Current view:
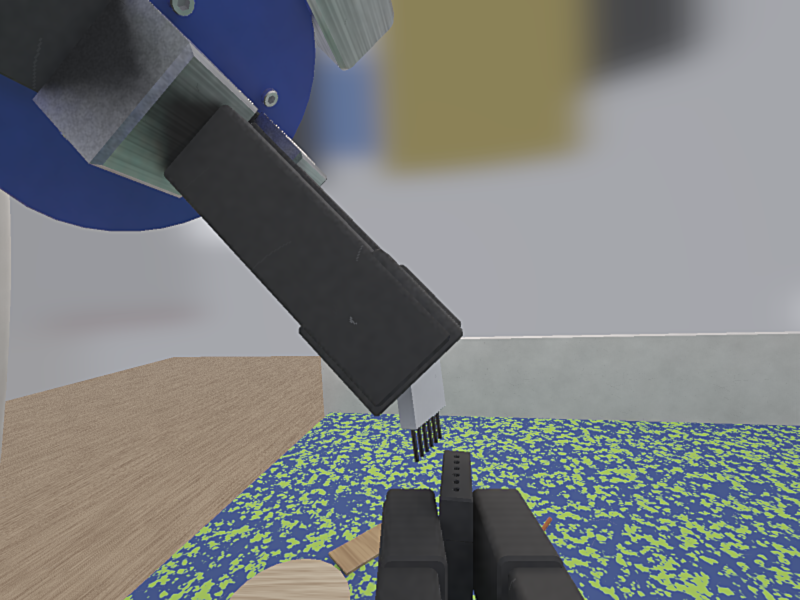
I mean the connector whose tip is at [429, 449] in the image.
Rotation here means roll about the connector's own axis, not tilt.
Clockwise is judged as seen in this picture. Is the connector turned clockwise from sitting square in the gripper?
yes
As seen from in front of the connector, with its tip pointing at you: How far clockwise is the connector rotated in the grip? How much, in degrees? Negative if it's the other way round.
-19
